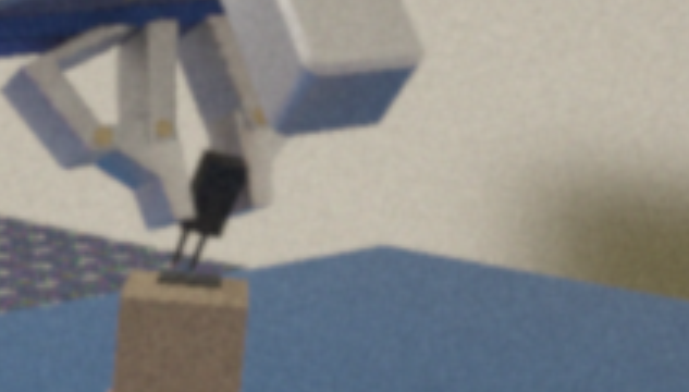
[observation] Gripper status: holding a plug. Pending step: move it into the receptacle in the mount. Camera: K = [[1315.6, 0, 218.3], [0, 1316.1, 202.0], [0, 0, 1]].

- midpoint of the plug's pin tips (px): (181, 266)
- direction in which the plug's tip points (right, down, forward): [-0.36, 0.86, 0.35]

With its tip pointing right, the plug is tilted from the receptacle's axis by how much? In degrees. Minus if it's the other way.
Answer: -16

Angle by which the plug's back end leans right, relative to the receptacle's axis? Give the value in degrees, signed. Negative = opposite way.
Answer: +16
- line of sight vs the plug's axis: 66 deg
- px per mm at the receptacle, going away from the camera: 0.8

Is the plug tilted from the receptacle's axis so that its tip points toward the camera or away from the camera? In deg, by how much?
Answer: Hard to tell from this view: probably between 9 deg away and 39 deg away. I'd look again from closer, or from another side.
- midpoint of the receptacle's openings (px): (190, 276)

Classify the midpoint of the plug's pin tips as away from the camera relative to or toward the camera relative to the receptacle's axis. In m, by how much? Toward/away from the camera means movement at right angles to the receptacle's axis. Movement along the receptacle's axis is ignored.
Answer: Can't tell exactly from this view: somewhere between 0.0040 m toward and 0.0150 m away. I'd look again from closer, or from another side.

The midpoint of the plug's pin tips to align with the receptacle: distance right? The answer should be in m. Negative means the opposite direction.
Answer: +0.0024

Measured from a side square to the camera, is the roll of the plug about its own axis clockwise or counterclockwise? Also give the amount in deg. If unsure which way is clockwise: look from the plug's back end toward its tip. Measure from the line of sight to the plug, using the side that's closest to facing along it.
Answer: Can't tell exactly from this view: somewhere between 14 deg clockwise and 44 deg counterclockwise. A closer look or another angle would help.
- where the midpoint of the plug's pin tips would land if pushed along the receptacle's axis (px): (181, 275)

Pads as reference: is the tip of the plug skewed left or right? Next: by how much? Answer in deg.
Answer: left, 19 deg

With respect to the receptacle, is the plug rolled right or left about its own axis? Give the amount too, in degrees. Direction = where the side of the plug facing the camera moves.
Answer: Unclear from this view: probably between 2 deg right and 60 deg right. I'd look again from closer, or from another side.
